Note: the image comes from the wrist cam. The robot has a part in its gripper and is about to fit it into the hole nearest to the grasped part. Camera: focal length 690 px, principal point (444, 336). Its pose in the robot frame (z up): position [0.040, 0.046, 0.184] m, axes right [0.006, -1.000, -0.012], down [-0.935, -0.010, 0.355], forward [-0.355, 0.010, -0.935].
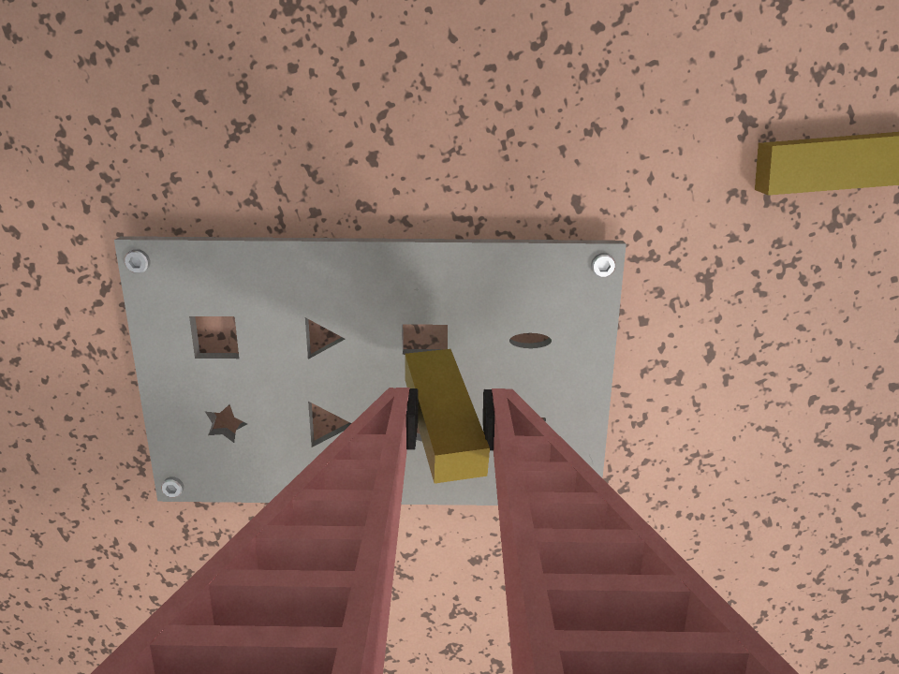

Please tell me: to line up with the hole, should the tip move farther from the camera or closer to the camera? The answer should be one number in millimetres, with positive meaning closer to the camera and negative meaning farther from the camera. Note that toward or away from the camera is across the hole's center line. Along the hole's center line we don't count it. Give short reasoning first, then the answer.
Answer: Tip at (427, 364), hole at (424, 339)
Gap along the axis ≈ 9.9 mm
Pushed straight in, it lands at (429, 350)
Its miss has a component of 9.8 px farther from the camera
Scale that way ≈ 3.43 px/mm
Offset = 9.8 / 3.43 = 2.9 mm
Answer: 2.9
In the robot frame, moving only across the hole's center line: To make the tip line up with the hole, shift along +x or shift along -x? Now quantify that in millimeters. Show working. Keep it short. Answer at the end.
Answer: Move right ≈ -1.4 mm, along [-0.10, -1.00, 0.00]
Move farther from the camera ≈ -2.9 mm, along [-1.00, 0.10, 0.00]
x: -1.4 × -0.1 + -2.9 × -1.0 = 3.0 mm
Answer: 3.0 mm +x
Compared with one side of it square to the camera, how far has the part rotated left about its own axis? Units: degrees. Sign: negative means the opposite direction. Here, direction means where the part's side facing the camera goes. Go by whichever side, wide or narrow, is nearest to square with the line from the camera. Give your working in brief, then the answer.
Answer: Across its tip, its midline runs from (404, 366) to (450, 361)
Square to the camera, that would run from (405, 371) to (449, 356)
So it's rolled about 16° right
Answer: -16
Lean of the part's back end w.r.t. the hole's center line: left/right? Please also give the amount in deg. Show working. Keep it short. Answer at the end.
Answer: Tip at (427, 364)
30 mm back along its center line: (454, 443)
If it were straight, that would be at (422, 418)
The difference has a component of 34.0 px right
At about 4.53 px/mm, that's 34.0 / 4.53 = 7.5 mm
Its back end leans asin(7.5 / 30) = 14° that way, so its tip points left
Answer: 14° right
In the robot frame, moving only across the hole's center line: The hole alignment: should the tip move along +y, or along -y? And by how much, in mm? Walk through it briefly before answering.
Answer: Move right ≈ -1.4 mm, along [-0.10, -1.00, 0.00]
Move farther from the camera ≈ -2.9 mm, along [-1.00, 0.10, 0.00]
y: -1.4 × -1.0 + -2.9 × 0.1 = 1.1 mm
Answer: 1.1 mm +y
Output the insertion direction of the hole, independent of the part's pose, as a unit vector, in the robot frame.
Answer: [0.00, 0.00, -1.00]
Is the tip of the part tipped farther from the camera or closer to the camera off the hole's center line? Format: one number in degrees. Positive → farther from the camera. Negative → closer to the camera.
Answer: -13
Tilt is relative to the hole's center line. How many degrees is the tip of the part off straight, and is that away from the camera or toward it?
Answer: 13°, toward the camera
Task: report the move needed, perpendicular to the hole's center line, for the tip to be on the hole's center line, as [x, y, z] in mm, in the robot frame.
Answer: [3.0, 1.1, 0.0]
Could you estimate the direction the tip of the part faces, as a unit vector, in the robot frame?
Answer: [0.23, 0.23, -0.95]
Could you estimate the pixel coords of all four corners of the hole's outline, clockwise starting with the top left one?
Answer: (401, 324), (447, 324), (447, 354), (402, 354)
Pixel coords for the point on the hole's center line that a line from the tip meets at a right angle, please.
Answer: (423, 353)
